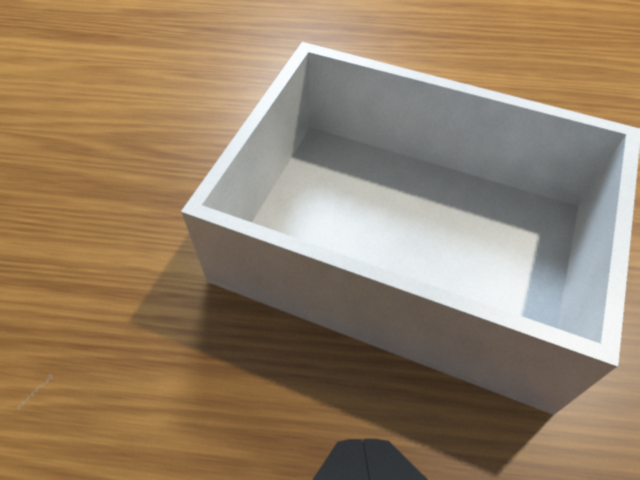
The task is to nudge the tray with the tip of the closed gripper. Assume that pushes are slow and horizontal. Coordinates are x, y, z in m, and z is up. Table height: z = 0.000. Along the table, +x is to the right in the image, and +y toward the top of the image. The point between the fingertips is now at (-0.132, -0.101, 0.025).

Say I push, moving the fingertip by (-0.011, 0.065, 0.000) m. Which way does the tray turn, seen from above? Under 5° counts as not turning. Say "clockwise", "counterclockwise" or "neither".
clockwise

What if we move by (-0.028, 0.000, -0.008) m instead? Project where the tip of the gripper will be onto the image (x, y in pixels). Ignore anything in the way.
(246, 455)

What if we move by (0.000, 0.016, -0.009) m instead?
(357, 391)

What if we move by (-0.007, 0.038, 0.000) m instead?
(330, 299)
